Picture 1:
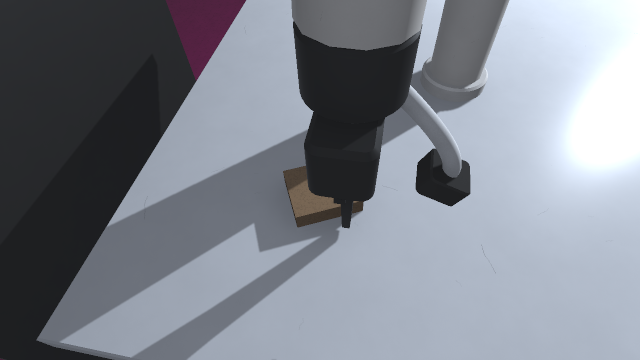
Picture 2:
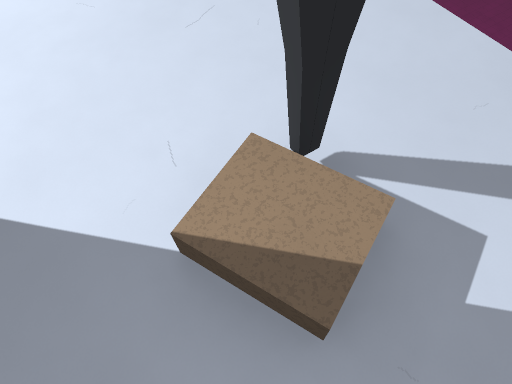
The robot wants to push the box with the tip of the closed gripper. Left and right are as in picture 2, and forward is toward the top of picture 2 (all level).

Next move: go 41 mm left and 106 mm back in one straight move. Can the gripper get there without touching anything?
No
